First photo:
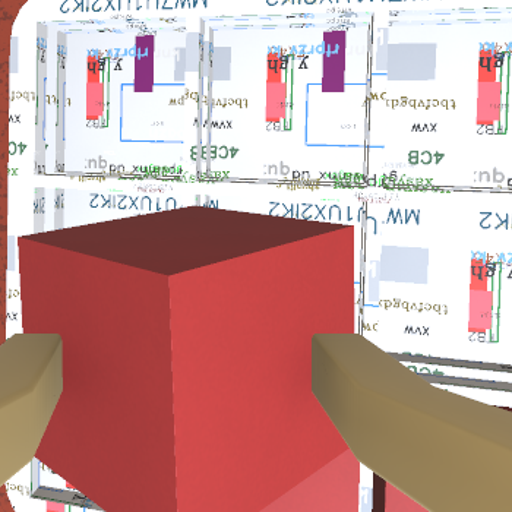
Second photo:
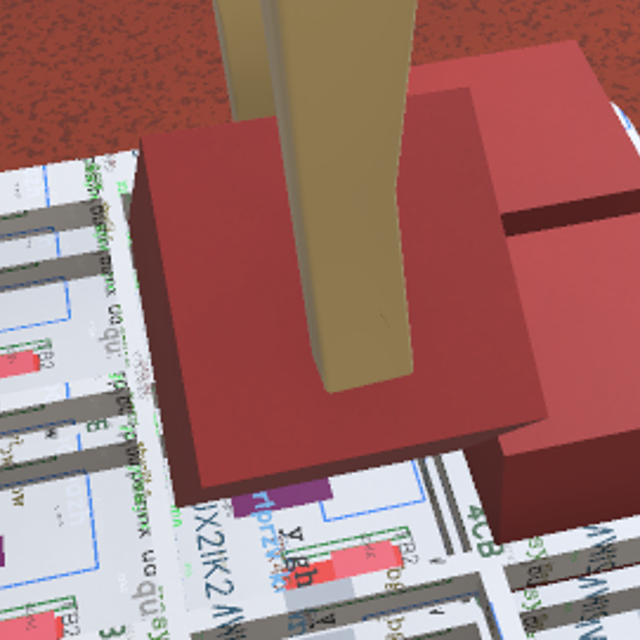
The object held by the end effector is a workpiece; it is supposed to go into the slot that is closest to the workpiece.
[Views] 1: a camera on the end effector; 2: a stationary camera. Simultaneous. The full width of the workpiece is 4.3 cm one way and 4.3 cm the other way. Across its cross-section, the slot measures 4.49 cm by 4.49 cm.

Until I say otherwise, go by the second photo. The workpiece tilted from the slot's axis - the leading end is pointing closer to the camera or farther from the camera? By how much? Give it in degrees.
Farther, 33 deg
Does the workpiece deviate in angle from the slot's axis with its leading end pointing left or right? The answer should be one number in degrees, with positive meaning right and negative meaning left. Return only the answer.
-8
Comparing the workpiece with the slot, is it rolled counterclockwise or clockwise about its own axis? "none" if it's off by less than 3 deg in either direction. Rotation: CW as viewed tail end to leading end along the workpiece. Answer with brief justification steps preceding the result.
Across its leading end, its midline runs from (264, 200) to (319, 479)
Matched to the slot, that would run from (268, 199) to (315, 480)
So it's rolled about 2° counterclockwise
So: none
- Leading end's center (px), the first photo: (266, 311)
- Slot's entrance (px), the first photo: (275, 282)
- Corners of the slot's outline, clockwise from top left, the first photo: (195, 194), (367, 202), (361, 375), (191, 355)
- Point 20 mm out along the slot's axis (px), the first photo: (269, 300)
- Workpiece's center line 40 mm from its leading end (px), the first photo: (122, 366)
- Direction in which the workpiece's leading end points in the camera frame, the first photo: [0.75, -0.08, 0.66]
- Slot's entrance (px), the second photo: (302, 462)
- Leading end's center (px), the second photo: (291, 336)
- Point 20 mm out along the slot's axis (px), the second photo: (296, 384)
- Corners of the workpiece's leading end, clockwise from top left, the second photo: (127, 222), (396, 178), (457, 451), (175, 509)
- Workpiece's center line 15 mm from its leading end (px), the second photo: (305, 319)
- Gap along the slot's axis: 31.0 mm
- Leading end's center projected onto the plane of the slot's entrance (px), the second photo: (300, 460)
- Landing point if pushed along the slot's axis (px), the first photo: (277, 281)
